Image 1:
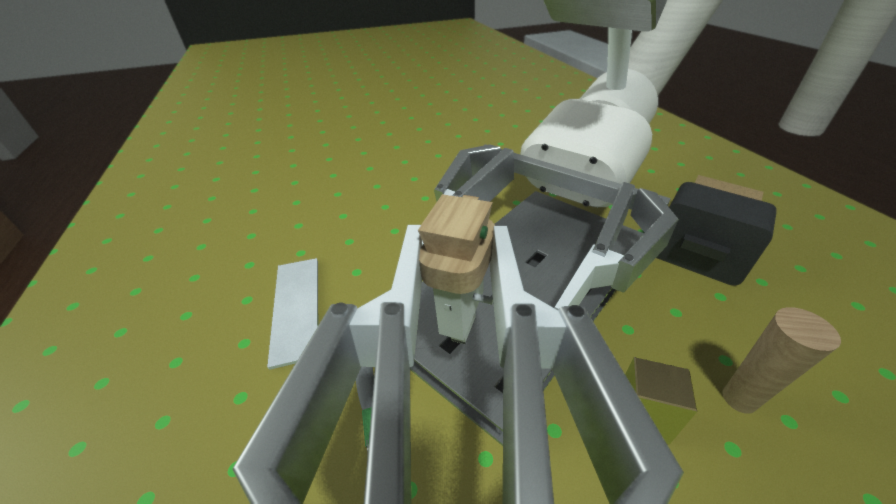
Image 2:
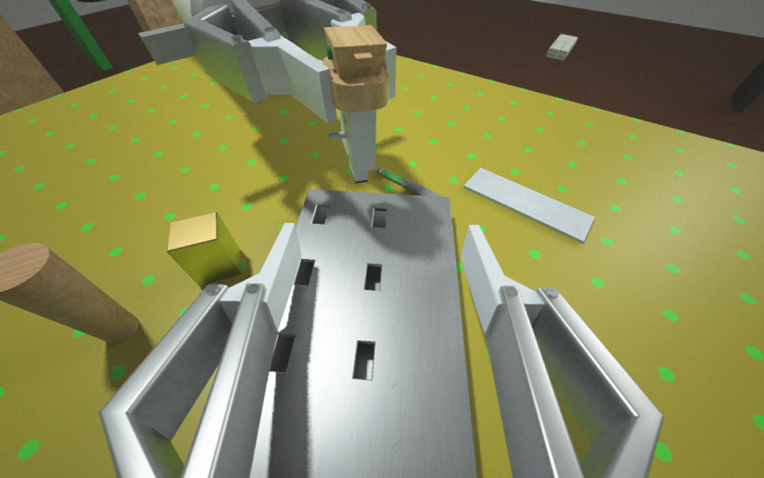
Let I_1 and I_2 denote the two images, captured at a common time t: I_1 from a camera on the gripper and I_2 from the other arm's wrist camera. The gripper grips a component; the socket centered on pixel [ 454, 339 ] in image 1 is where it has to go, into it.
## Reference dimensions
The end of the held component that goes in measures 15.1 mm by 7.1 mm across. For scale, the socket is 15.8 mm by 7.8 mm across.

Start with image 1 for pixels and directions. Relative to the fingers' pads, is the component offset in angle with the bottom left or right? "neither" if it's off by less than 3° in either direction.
right
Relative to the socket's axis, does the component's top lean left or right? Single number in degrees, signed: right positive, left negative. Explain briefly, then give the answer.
Bottom at (463, 330)
50 mm back along its center line: (458, 252)
If it were straight, that would be at (463, 252)
The difference has a component of 4.3 px left
At about 2.56 px/mm, that's 4.3 / 2.56 = 1.7 mm
Its top leans asin(1.7 / 50) = 2° that way, so its bottom points right
Final answer: -2
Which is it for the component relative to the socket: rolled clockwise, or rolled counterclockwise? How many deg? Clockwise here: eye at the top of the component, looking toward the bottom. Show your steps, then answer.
Across its bottom, its midline runs from (457, 328) to (470, 332)
Matched to the socket, that would run from (458, 326) to (469, 334)
So it's rolled about 20° counterclockwise
Final answer: counterclockwise, 20°
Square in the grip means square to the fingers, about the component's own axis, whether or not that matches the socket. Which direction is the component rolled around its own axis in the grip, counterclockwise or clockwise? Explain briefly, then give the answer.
Across its bottom, its midline runs from (457, 328) to (470, 332)
Square in the fingers, that would run from (456, 330) to (470, 330)
So it's rolled about 20° clockwise
Final answer: clockwise
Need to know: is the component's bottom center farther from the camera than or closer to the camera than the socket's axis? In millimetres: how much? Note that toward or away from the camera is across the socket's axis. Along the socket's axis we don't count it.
closer, 13.6 mm
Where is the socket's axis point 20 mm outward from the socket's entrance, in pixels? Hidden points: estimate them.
(453, 316)
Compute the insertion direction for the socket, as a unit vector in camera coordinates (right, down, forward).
[0.02, 0.76, 0.65]
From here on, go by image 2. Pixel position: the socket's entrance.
(379, 217)
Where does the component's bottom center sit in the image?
(358, 175)
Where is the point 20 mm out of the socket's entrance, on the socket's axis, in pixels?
(379, 193)
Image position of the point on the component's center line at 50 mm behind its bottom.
(355, 83)
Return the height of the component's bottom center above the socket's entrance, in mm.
26.4 mm
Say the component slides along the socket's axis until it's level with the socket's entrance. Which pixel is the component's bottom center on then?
(360, 208)
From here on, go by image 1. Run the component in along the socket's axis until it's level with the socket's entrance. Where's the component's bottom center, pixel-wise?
(463, 361)
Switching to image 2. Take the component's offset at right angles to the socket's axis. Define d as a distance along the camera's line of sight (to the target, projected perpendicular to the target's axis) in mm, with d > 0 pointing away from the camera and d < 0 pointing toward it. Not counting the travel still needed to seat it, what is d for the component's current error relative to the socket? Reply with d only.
8.4
